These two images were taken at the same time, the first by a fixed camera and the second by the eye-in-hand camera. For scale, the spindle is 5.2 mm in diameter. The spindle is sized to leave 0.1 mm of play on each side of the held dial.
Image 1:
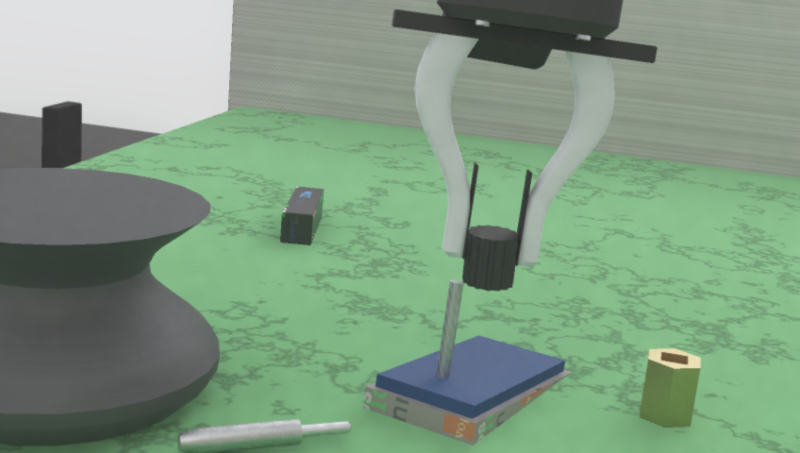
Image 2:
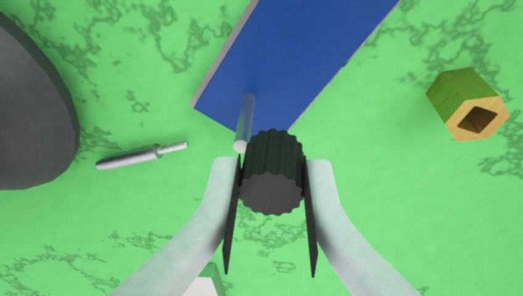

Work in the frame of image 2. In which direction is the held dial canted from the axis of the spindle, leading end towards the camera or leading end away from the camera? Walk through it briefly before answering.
If it were straight, the held dial would be seen about 35° from end-on
It's seen about 42° from end-on
Its back end leans 42 - 35 = 7° away from the camera, so its leading end points towards the camera
Final answer: Towards
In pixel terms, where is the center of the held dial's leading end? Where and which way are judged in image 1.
[487, 282]
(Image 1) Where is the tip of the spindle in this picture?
[456, 281]
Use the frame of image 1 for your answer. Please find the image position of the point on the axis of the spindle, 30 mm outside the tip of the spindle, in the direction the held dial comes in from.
[469, 200]
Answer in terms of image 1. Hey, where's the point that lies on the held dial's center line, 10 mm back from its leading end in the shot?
[490, 256]
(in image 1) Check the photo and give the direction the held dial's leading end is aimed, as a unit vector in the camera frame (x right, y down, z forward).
[-0.08, 0.95, 0.29]
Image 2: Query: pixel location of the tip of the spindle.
[241, 146]
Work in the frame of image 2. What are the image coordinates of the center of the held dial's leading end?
[274, 151]
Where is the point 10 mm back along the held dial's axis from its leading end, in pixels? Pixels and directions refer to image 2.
[272, 173]
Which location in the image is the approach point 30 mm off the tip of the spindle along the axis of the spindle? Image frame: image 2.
[229, 215]
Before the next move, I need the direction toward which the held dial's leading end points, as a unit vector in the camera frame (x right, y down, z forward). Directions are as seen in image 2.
[0.10, -0.65, 0.75]
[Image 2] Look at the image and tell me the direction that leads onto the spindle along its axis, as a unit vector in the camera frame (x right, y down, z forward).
[0.04, -0.57, 0.82]
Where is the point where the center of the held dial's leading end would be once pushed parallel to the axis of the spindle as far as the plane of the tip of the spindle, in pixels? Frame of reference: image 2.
[274, 148]
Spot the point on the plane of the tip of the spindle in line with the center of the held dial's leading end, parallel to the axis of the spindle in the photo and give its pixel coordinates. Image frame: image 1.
[487, 285]
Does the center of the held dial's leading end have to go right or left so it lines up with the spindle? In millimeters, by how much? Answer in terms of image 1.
11.0 mm left
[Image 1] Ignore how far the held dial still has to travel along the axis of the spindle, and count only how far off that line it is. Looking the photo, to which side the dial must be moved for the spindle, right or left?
Left
